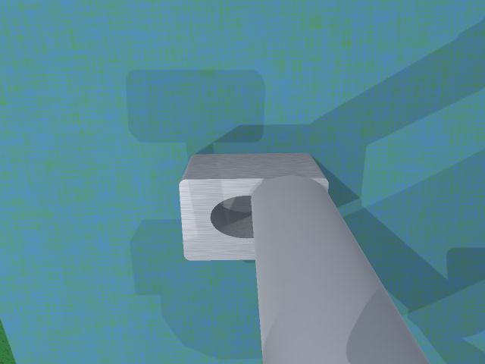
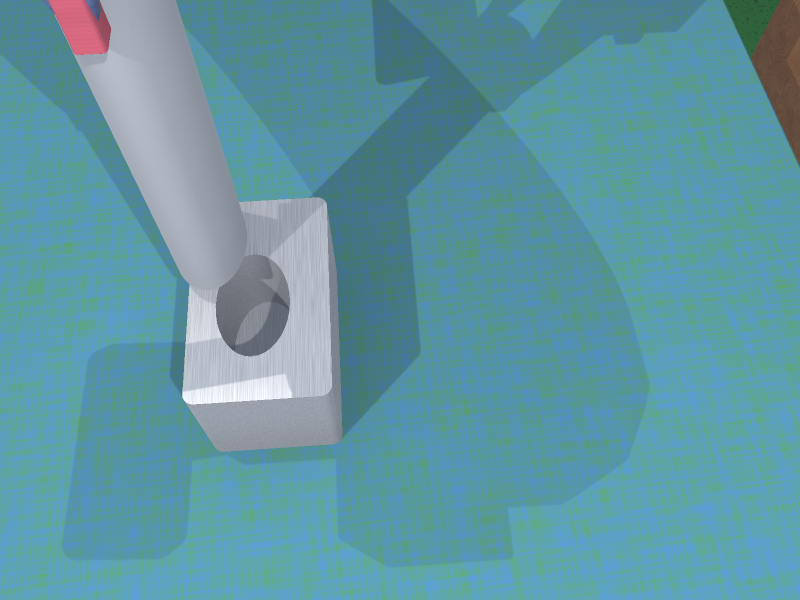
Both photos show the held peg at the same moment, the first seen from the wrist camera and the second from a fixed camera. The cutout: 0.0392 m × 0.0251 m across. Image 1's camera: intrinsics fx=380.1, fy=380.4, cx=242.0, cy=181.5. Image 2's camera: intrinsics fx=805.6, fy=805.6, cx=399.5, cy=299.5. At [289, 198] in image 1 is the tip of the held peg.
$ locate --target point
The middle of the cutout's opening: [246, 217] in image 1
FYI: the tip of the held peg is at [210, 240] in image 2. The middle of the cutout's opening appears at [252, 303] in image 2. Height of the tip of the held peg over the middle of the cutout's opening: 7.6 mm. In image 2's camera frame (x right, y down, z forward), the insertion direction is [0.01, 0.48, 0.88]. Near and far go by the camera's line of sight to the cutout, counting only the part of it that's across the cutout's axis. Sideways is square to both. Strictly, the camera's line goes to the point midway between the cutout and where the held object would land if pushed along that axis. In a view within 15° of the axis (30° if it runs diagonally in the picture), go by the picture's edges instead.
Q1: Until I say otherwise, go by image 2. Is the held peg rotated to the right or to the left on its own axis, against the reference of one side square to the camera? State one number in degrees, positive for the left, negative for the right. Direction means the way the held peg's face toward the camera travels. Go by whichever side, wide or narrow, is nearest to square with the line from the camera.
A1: 20
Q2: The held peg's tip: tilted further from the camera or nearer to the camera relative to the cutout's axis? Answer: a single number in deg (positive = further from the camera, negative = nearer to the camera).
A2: 0
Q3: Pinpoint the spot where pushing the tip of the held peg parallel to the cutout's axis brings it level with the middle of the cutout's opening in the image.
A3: [215, 252]
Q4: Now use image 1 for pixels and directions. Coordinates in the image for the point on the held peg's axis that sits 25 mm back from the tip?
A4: [296, 220]
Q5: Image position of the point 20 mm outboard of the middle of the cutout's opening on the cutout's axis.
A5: [247, 234]
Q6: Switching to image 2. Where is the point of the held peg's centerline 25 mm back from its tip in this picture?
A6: [193, 197]
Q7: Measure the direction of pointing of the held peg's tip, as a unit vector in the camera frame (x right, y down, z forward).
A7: [0.01, 0.48, 0.88]
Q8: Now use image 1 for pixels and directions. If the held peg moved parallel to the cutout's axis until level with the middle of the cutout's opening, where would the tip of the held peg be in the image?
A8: [287, 193]
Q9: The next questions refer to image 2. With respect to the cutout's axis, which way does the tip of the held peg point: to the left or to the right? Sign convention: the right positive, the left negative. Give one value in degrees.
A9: 0
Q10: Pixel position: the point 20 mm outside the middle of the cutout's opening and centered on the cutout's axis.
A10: [242, 273]
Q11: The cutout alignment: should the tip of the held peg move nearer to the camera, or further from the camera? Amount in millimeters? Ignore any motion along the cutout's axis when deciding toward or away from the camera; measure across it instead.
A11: Nearer, 25 mm
